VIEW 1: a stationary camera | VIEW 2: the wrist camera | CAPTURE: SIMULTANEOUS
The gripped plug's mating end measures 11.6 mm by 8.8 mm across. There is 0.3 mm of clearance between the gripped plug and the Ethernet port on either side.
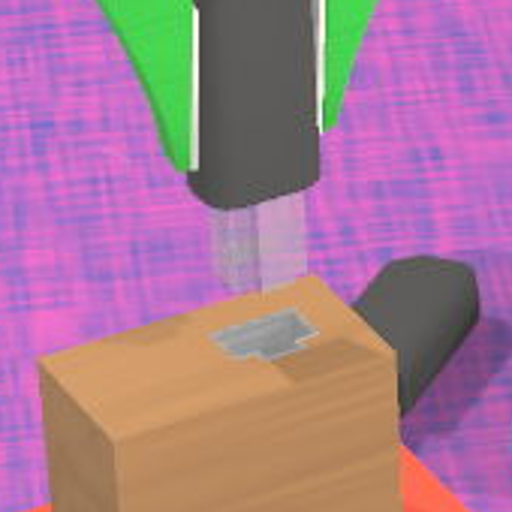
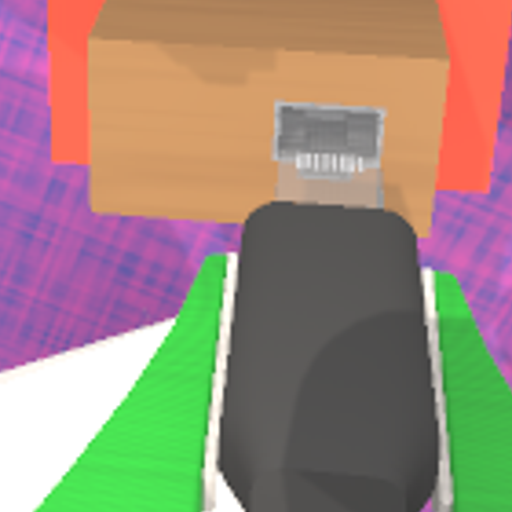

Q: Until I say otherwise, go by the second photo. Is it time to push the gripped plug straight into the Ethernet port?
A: Yes. It's lined up and straight, so push it straight in.
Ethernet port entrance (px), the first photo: (264, 334)
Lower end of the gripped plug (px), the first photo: (260, 273)
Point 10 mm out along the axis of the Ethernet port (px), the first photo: (260, 275)
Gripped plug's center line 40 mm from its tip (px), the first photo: (244, 25)
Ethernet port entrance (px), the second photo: (327, 134)
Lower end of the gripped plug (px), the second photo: (327, 177)
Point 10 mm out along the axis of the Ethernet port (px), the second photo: (327, 175)
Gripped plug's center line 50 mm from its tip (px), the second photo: (327, 497)
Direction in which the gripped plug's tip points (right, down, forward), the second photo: [0.13, -0.40, 0.91]
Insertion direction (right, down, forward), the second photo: [0.13, -0.40, 0.91]
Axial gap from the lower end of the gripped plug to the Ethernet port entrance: 10.3 mm
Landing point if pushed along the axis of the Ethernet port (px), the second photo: (327, 135)
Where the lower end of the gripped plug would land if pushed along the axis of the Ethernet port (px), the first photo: (264, 334)
